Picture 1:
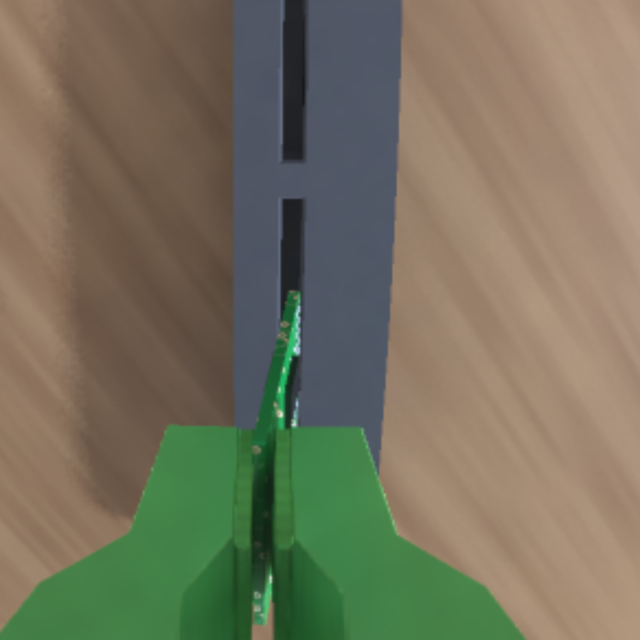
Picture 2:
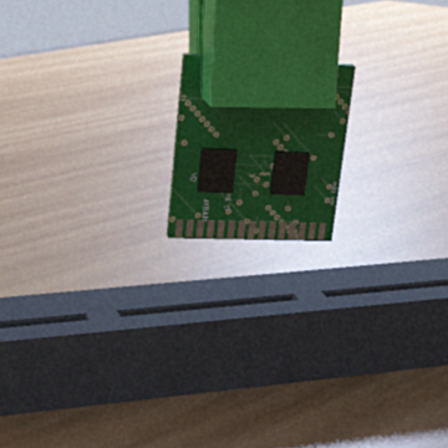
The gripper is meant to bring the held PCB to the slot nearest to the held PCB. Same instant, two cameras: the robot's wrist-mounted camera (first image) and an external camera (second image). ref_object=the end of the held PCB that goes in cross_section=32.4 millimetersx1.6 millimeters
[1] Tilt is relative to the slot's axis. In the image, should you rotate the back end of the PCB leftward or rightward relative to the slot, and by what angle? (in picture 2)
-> Leftward, 7°
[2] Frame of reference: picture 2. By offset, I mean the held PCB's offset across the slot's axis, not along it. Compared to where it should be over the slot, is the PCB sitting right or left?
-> right
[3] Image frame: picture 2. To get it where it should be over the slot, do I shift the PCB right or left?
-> left
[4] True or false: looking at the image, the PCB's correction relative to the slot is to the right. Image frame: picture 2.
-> False
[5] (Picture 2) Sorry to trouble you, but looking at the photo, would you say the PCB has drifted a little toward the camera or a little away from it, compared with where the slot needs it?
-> away
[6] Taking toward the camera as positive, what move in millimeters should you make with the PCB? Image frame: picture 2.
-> 1.9 mm
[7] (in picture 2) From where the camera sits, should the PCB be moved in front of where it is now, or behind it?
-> in front
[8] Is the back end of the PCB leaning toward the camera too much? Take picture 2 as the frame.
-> Yes
